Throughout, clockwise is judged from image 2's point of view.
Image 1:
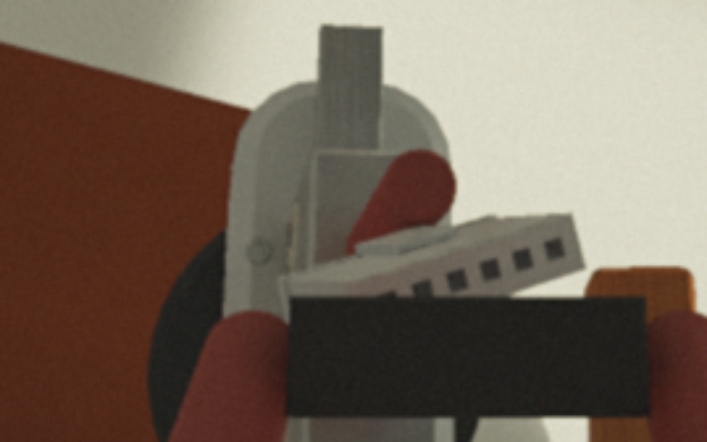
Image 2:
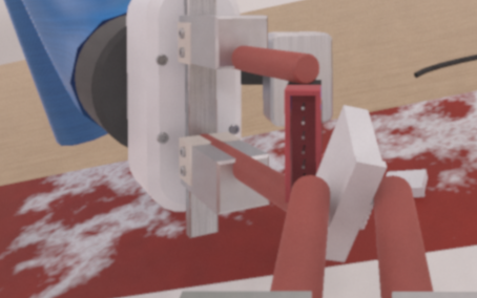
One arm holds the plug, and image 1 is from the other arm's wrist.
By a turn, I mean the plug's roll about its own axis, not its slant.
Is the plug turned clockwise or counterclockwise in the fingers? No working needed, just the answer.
Clockwise
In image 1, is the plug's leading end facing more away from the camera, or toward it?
Toward
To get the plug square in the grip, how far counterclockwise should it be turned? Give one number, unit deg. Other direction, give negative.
19
